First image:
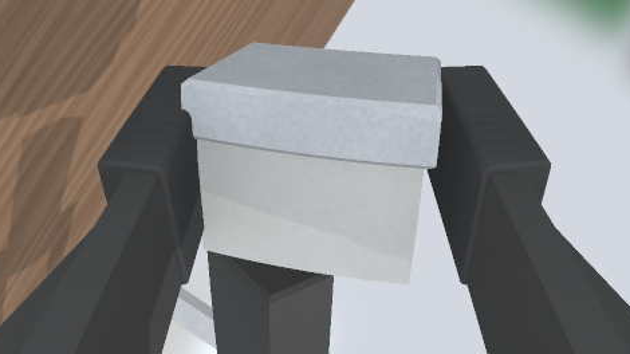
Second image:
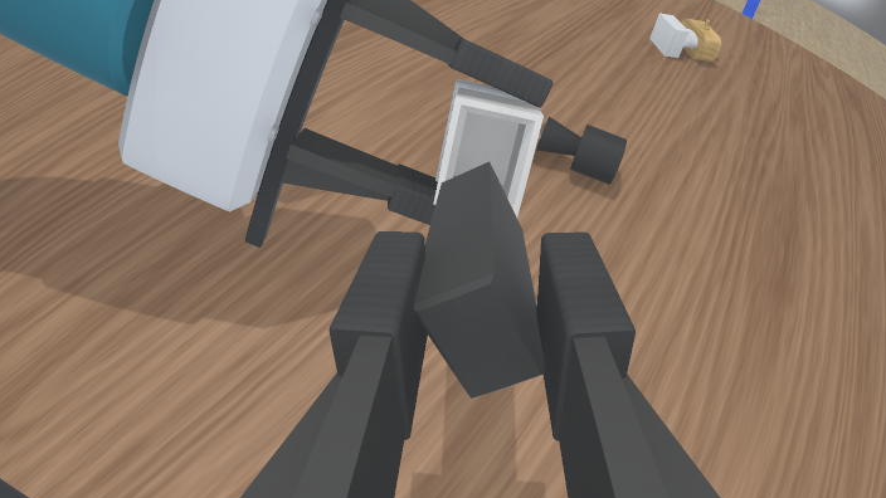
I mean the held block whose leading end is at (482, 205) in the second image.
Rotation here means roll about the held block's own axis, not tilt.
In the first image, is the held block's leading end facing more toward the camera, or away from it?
Toward
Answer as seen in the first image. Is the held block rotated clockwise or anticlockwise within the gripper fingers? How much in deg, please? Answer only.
Clockwise, 25°
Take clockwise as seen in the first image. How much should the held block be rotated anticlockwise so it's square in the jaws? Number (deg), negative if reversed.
+25
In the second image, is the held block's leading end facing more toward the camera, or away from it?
Away
